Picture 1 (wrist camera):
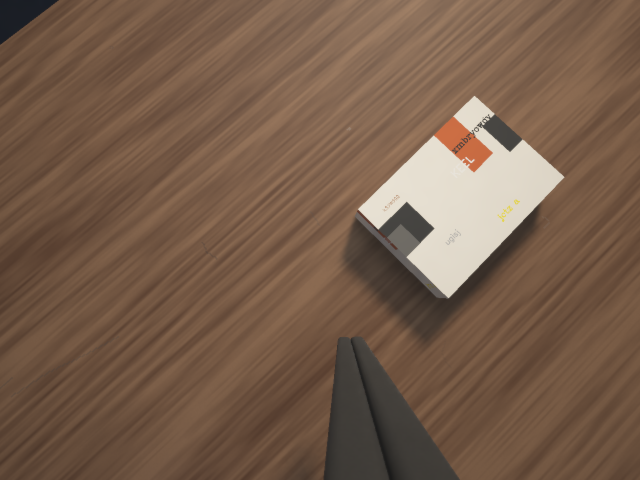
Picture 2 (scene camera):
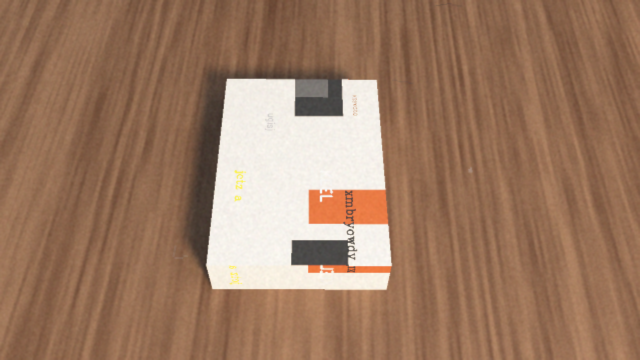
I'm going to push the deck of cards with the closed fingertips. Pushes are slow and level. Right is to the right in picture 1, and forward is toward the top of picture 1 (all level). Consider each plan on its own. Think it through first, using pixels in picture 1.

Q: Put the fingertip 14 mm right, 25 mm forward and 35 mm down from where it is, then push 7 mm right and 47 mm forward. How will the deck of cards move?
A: Center of mass: [455, 197]
Path: [372, 281] to [384, 190]
Looking along the push, its line passes 36 mm left of the center of mass.
Pushing on the left turns it clockwise.
Answer: It slides, and turns clockwise by about 25° (seen from above).

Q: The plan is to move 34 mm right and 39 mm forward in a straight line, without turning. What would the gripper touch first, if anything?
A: Path of the gripper's tip: [350, 343] to [433, 245]
Height above the table: 40 mm to 40 mm
Nothing is in the way.
Answer: Nothing

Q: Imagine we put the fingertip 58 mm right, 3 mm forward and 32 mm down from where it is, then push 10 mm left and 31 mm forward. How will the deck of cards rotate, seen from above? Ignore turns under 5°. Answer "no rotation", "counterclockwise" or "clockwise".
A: Center of mass: [455, 197]
Path: [464, 327] to [441, 263]
Looking along the push, its line passes 18 mm left of the center of mass.
Pushing on the left turns it clockwise.
Answer: clockwise

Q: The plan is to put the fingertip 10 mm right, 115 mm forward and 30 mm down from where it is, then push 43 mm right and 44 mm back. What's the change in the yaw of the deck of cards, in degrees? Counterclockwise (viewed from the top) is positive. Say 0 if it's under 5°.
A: Center of mass: [455, 197]
Path: [363, 106] to [450, 189]
The line of the push goes through the center of mass.
That leaves almost no lever to turn it.
Answer: 0

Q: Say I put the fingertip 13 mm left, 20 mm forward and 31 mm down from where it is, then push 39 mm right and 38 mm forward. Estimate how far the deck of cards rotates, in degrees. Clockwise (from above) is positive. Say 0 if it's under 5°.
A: Center of mass: [455, 197]
Path: [318, 292] to [395, 215]
Looking along the push, its line passes 15 mm left of the center of mass.
Pushing on the left turns it clockwise.
Answer: 7

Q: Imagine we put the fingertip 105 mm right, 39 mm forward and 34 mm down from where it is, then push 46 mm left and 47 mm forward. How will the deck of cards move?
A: Center of mass: [455, 197]
Path: [553, 253] to [457, 164]
Looking along the push, its line passes 15 mm right of the center of mass.
Pushing on the right turns it counterclockwise.
Answer: It slides, and turns counterclockwise by about 35° (seen from above).
